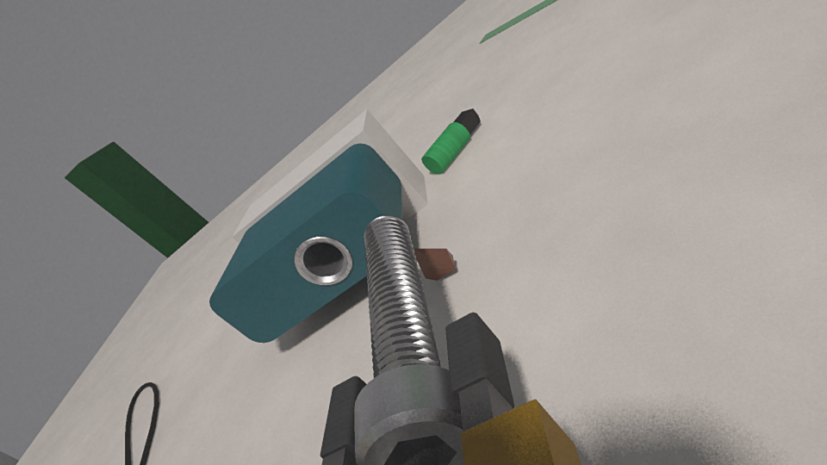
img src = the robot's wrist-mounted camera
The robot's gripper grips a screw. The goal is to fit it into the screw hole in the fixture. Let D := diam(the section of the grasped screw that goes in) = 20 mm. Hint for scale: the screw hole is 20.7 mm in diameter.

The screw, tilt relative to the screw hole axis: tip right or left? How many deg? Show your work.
Tip at [387, 234]
50 mm back along its center line: [398, 309]
If it were straight, that would be at [384, 309]
The difference has a component of 13.2 px right
At about 2.94 px/mm, that's 13.2 / 2.94 = 4.5 mm
Its rear end leans asin(4.5 / 50) = 5° that way, so its tip points left
Answer: 5° left
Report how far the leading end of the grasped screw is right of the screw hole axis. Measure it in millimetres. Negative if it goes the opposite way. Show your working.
Tip at [387, 234], screw hole at [323, 262]
Gap along the axis ≈ 24.5 mm
Pushed straight in, it lands at [387, 208]
Its miss has a component of 56.2 px right
Scale that way ≈ 2.07 px/mm
Offset = 56.2 / 2.07 = 27.1 mm
Answer: 27.1
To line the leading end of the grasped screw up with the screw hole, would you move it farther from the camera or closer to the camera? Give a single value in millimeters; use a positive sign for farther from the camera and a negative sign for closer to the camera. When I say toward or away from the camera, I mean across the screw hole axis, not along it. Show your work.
Tip at [387, 234], screw hole at [323, 262]
Gap along the axis ≈ 24.5 mm
Pushed straight in, it lands at [387, 208]
Its miss has a component of 62.6 px closer to the camera
Scale that way ≈ 1.76 px/mm
Offset = 62.6 / 1.76 = 35.6 mm
Answer: 35.6
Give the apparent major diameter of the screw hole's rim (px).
42
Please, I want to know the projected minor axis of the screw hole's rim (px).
34
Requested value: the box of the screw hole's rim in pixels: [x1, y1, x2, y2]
[302, 244, 343, 279]
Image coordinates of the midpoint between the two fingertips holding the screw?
[413, 365]
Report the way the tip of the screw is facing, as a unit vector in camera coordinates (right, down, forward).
[-0.12, -0.51, 0.85]
